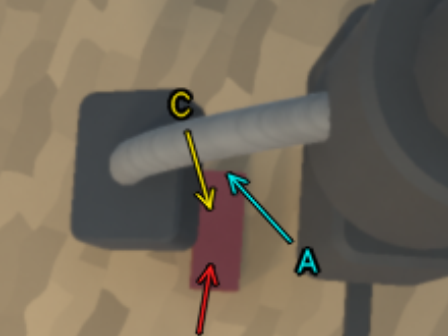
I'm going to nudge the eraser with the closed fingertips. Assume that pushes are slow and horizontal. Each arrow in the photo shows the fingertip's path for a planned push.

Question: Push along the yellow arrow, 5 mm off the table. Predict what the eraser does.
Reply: It slides along with almost no turn.
